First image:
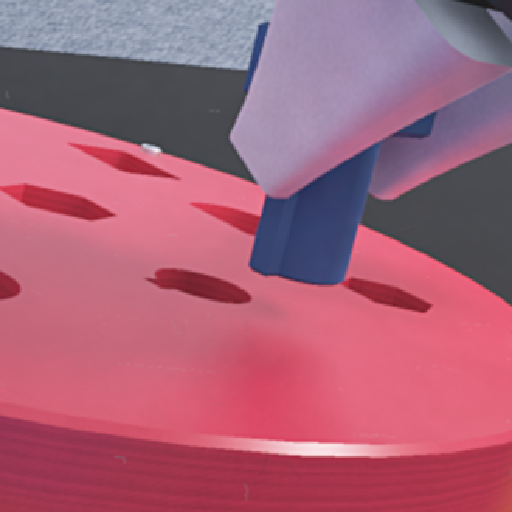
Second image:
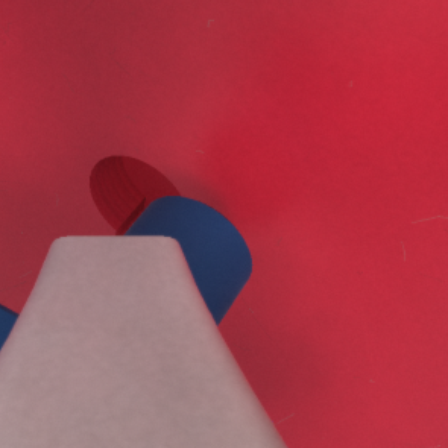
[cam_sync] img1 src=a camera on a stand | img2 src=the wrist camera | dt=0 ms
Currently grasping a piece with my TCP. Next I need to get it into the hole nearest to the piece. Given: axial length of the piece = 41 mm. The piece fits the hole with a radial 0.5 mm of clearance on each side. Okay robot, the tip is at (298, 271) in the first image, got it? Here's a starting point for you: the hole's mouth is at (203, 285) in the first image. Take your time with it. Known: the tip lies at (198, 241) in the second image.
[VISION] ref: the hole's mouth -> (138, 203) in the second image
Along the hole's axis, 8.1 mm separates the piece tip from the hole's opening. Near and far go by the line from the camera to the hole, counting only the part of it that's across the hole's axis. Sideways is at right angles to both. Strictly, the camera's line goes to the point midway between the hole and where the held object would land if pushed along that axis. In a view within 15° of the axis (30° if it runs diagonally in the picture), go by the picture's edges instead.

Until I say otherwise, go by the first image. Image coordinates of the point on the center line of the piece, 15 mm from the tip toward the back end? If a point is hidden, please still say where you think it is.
(318, 191)
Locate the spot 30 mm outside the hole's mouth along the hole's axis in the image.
(249, 126)
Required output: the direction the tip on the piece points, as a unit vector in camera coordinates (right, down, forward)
[-0.26, 0.94, 0.20]
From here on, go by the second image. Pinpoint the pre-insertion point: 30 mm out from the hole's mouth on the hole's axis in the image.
(23, 336)
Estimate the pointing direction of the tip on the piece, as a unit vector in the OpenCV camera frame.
[0.54, -0.68, 0.50]
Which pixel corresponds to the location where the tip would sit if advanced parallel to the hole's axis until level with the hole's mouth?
(224, 207)
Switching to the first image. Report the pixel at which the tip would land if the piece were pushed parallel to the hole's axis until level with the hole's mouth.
(285, 313)
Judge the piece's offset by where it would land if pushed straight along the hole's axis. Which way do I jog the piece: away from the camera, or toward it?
away
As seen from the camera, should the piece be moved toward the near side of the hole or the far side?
far
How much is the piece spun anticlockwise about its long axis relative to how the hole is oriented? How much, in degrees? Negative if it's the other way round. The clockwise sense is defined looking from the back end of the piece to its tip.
6.6
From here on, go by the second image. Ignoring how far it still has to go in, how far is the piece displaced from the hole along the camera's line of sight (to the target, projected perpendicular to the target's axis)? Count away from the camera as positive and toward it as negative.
-12 mm
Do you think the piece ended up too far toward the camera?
Yes
